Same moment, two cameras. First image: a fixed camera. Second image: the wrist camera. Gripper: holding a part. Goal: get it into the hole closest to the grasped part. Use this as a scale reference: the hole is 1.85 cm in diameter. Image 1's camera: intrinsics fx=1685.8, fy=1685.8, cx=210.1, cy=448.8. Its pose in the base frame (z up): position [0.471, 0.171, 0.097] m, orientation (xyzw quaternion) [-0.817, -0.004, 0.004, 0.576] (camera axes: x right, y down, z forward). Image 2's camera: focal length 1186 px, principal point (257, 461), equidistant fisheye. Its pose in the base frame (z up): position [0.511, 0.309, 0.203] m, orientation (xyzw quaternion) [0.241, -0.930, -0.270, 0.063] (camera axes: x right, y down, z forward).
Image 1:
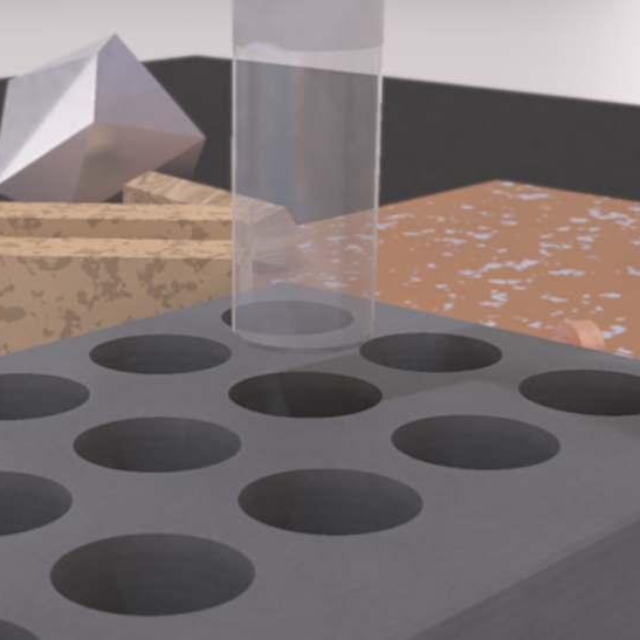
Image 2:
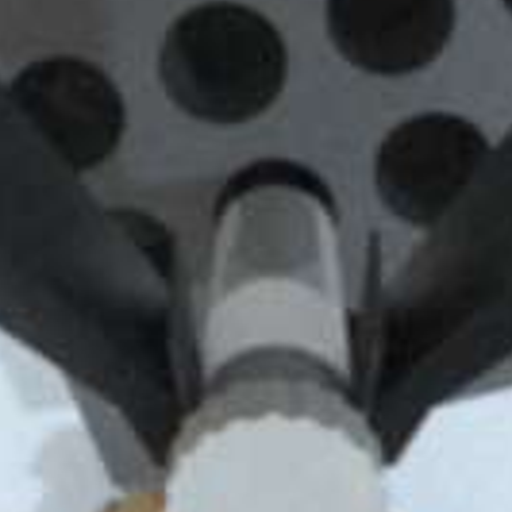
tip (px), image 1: (302, 336)
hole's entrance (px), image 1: (305, 393)
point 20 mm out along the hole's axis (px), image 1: (308, 228)
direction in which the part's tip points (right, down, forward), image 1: [0.00, 0.94, 0.34]
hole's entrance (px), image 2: (275, 216)
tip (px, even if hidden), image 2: (275, 238)
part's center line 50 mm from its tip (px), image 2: (275, 410)
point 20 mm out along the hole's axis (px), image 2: (275, 268)
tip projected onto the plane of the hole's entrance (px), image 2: (275, 222)
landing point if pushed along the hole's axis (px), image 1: (301, 391)

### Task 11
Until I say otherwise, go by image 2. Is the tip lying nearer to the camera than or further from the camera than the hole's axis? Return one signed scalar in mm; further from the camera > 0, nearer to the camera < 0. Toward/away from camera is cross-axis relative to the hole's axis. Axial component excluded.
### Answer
+0.9

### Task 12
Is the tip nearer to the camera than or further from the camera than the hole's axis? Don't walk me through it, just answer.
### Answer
further
